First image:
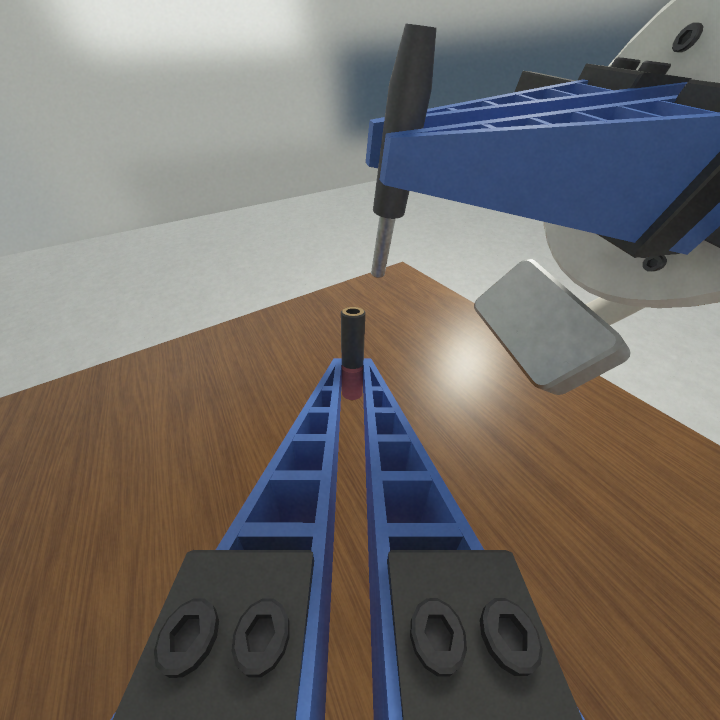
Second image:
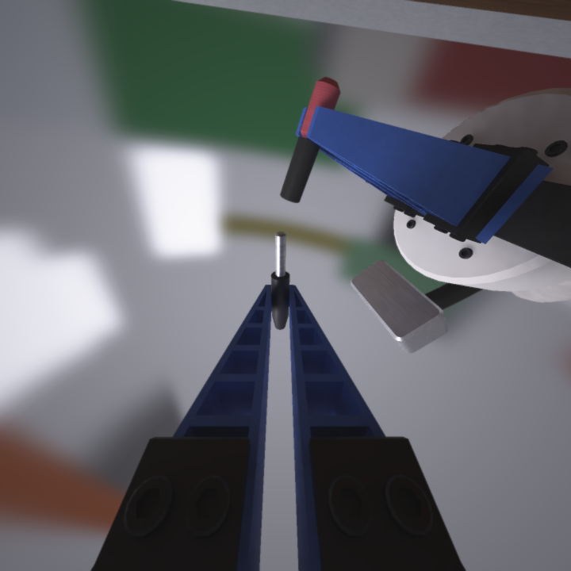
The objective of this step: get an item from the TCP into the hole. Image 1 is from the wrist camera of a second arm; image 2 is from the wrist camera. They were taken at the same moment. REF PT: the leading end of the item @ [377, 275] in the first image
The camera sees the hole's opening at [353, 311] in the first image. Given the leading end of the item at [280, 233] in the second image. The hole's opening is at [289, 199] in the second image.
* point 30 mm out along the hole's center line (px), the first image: [354, 199]
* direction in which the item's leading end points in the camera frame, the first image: [-0.09, 0.64, 0.77]
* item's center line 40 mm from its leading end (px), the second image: [280, 315]
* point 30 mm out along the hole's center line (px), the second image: [265, 267]
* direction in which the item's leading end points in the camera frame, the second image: [0.01, -0.84, -0.54]
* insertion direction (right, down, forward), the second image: [0.33, -0.81, -0.49]
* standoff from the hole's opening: 10.8 mm
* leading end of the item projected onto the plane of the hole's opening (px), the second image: [290, 204]
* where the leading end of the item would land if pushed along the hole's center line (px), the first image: [375, 309]
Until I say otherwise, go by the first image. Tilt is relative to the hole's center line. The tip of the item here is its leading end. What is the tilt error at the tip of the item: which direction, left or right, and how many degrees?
Left, 5°
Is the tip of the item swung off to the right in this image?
No.
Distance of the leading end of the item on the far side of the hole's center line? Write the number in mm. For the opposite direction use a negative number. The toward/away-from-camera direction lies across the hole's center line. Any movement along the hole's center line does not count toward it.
2.0
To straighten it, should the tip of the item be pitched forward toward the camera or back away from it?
The tip should be pitched forward toward the camera.
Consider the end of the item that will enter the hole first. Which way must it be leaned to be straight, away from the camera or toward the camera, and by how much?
Toward the camera, 18°
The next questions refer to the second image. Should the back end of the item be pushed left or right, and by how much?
Left, 18°
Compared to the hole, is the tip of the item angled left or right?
Left.
